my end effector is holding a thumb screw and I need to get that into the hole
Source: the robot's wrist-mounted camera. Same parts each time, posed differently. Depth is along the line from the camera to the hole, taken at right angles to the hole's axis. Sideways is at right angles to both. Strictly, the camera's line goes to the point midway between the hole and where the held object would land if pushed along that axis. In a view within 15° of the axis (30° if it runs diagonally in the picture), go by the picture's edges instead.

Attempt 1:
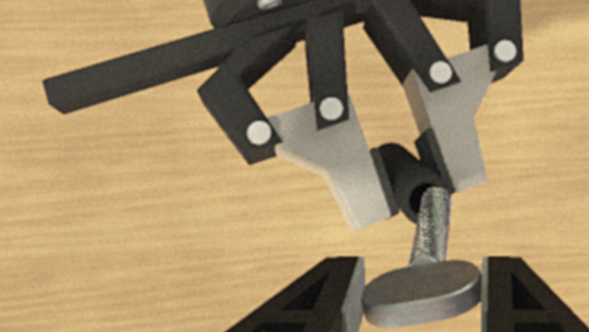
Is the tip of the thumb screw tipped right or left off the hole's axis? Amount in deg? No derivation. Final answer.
right, 18 degrees
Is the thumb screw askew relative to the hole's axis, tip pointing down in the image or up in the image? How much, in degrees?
up, 7 degrees
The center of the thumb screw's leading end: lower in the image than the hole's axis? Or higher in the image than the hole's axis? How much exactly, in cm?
higher, 0.23 cm
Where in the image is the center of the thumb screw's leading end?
(437, 201)
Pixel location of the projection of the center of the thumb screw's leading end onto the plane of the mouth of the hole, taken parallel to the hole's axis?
(424, 189)

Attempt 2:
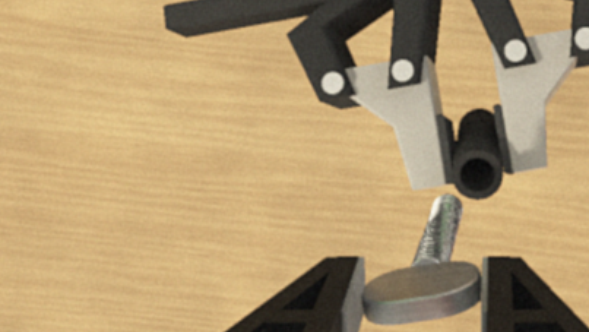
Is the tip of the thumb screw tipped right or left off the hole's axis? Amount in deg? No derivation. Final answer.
right, 3 degrees
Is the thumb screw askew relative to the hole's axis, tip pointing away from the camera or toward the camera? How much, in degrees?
0 degrees
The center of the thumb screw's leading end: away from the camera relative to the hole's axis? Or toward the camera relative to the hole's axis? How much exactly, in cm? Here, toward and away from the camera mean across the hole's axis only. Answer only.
away, 0.34 cm
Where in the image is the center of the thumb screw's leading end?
(448, 208)
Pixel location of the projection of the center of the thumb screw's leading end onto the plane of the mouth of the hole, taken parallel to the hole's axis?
(450, 189)

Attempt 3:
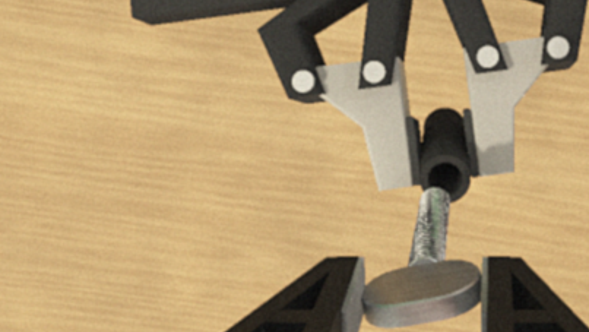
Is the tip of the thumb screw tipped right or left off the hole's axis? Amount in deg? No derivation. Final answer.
right, 2 degrees
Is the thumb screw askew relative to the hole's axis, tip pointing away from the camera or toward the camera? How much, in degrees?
0 degrees
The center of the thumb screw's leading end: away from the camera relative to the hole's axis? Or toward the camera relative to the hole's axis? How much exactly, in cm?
toward, 0.02 cm
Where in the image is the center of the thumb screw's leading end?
(435, 201)
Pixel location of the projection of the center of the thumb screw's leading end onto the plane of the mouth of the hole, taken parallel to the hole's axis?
(435, 178)

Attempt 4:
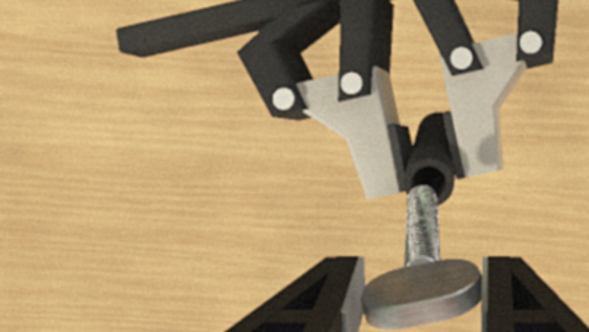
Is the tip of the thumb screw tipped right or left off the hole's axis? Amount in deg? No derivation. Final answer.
left, 4 degrees
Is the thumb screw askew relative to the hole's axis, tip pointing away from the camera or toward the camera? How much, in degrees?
0 degrees
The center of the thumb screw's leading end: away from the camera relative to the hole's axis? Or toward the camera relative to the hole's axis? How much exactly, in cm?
toward, 0.17 cm
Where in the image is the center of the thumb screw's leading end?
(422, 199)
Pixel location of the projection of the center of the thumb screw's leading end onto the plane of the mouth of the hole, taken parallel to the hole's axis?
(427, 174)

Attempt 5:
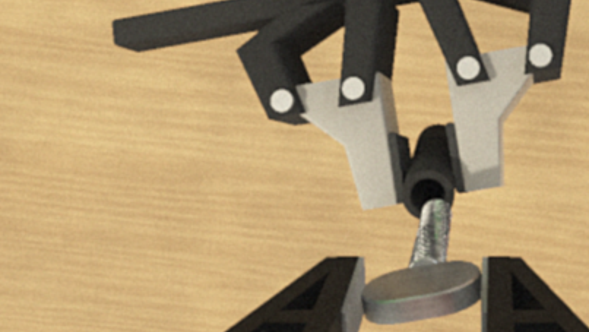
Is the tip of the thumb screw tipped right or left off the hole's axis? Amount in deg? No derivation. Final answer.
0 degrees
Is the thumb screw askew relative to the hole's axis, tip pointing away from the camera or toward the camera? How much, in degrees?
away, 2 degrees
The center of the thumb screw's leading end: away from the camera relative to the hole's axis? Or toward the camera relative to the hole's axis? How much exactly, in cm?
away, 0.08 cm
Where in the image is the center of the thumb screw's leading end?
(437, 213)
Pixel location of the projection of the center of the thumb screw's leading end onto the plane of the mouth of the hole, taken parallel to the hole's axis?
(439, 201)

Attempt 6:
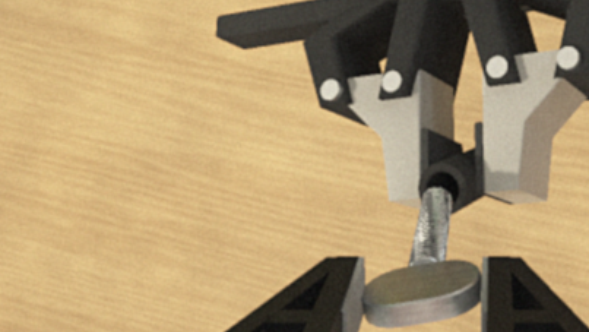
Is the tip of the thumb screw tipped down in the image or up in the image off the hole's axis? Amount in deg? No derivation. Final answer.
up, 17 degrees
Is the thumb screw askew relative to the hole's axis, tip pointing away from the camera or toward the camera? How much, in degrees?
away, 13 degrees
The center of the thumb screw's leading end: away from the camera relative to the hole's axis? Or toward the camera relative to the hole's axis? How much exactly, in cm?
toward, 0.09 cm
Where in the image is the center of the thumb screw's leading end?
(437, 201)
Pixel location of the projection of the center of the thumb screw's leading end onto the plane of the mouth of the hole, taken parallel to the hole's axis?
(449, 194)

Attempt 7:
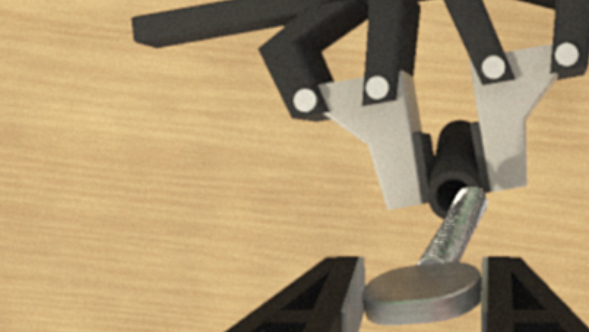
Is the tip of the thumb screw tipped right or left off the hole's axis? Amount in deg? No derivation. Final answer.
right, 10 degrees
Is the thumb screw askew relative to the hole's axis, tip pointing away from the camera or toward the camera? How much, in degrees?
toward, 1 degree
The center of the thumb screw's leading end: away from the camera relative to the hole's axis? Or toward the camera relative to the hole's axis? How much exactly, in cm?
toward, 0.18 cm
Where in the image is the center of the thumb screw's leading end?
(472, 200)
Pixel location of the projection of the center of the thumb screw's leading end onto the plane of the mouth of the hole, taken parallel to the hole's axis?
(473, 189)

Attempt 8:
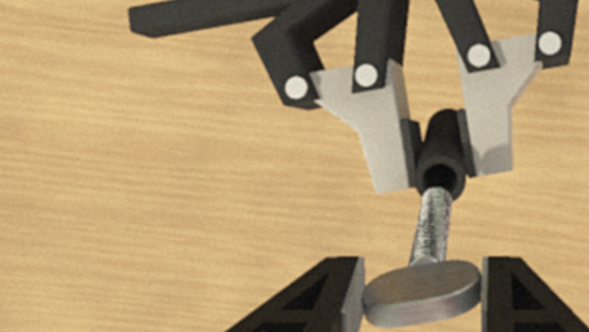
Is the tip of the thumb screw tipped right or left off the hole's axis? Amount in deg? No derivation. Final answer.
0 degrees
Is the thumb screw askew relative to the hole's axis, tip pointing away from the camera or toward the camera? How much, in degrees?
0 degrees
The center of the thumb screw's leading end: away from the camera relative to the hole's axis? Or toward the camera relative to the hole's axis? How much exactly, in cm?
0.00 cm
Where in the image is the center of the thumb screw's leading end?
(437, 201)
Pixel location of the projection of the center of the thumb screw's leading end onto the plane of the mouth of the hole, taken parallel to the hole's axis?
(440, 180)
